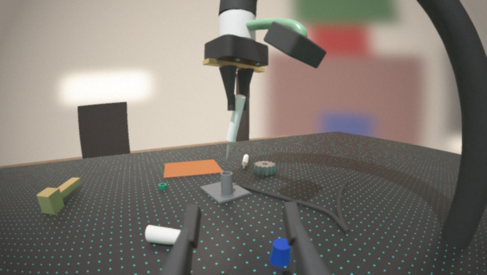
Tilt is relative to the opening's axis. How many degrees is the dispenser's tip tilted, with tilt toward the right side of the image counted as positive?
-11°

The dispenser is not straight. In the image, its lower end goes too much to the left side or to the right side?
left

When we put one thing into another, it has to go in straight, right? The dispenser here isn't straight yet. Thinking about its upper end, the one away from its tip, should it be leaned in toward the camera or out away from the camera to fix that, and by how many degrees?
Out away from the camera, 17 degrees.

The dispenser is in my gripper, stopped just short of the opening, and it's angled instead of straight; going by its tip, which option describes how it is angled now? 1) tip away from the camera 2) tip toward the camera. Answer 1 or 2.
1
